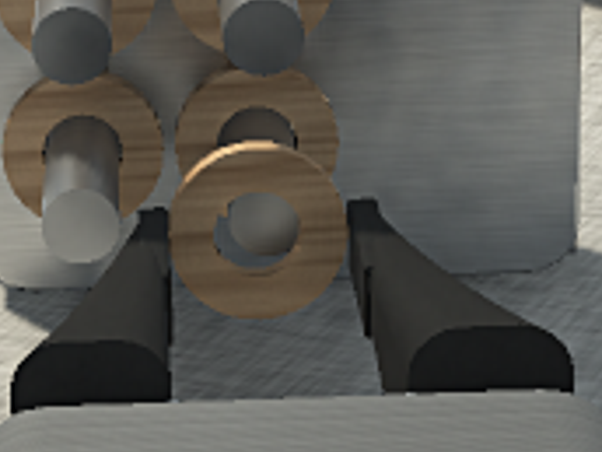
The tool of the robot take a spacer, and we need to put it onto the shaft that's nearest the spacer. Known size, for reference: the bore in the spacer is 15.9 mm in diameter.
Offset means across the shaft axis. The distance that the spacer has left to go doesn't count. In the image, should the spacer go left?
No
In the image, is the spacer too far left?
Yes
